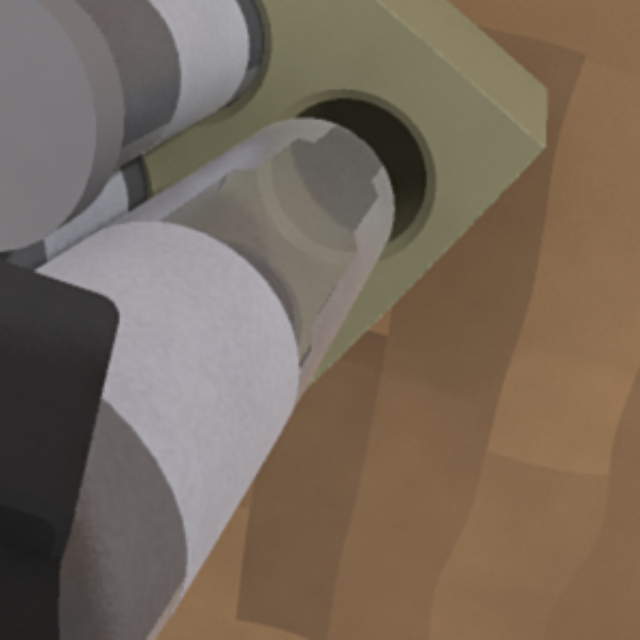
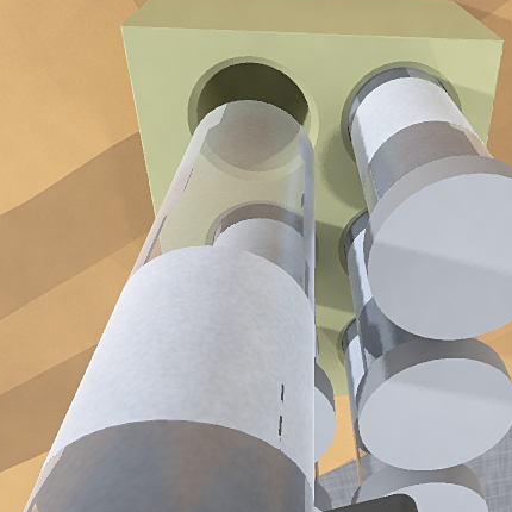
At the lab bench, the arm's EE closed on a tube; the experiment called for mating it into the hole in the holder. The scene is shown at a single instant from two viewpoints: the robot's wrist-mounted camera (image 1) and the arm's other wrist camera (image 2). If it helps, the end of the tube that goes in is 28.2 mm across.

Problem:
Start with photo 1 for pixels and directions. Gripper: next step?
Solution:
Tilt the tube's back end 2° down in the image, pivoting on its tip. Shift the tube 2.0 mm right and 0.9 mm down in the image. Then push it straight in.
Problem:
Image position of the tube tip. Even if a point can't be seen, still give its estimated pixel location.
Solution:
(308, 203)
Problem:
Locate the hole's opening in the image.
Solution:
(345, 179)
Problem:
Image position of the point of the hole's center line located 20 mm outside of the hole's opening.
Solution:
(317, 213)
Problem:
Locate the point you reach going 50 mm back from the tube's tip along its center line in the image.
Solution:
(200, 316)
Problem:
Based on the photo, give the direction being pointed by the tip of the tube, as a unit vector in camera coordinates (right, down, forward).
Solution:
[0.29, -0.18, 0.94]
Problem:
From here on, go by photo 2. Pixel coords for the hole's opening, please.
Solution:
(254, 122)
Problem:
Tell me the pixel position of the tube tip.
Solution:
(254, 158)
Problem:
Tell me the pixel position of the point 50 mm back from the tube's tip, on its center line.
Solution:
(228, 283)
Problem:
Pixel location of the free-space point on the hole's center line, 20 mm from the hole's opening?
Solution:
(250, 153)
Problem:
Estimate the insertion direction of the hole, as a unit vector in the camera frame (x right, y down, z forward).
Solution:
[-0.14, -0.57, 0.81]
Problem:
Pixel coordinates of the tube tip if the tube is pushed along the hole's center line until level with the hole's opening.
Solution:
(257, 130)
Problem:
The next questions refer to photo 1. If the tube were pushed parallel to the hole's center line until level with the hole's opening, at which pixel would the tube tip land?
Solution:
(334, 174)
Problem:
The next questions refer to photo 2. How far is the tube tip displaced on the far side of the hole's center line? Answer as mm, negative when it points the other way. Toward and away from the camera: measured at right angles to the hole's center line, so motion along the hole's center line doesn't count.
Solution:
2.0
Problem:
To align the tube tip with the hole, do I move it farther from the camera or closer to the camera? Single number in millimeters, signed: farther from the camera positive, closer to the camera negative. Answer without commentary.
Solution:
-2.0
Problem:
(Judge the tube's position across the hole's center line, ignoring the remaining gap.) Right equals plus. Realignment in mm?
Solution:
-1.0 mm
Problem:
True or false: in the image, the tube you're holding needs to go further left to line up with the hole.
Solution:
True
